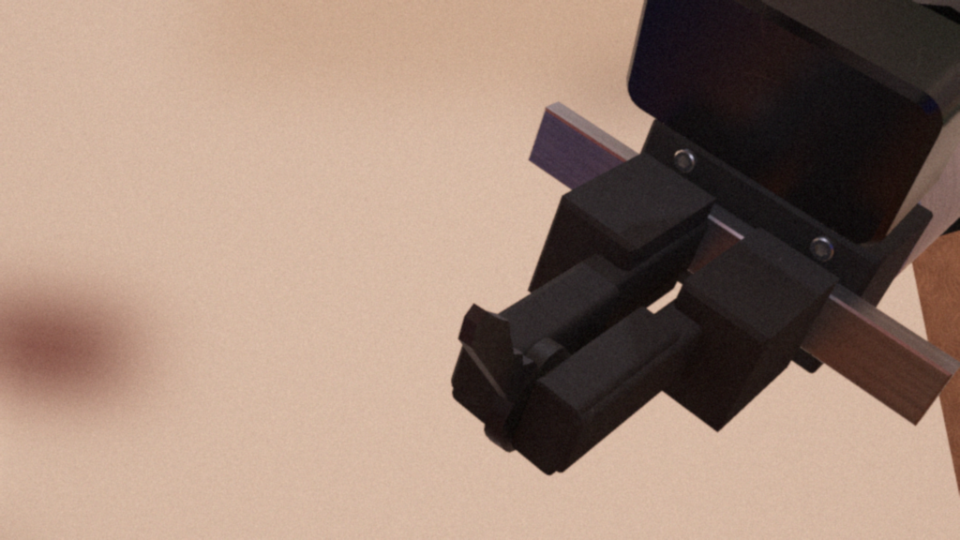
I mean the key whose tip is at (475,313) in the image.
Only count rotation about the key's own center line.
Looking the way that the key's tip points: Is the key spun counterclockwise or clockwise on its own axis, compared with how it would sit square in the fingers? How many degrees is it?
Clockwise, 5°
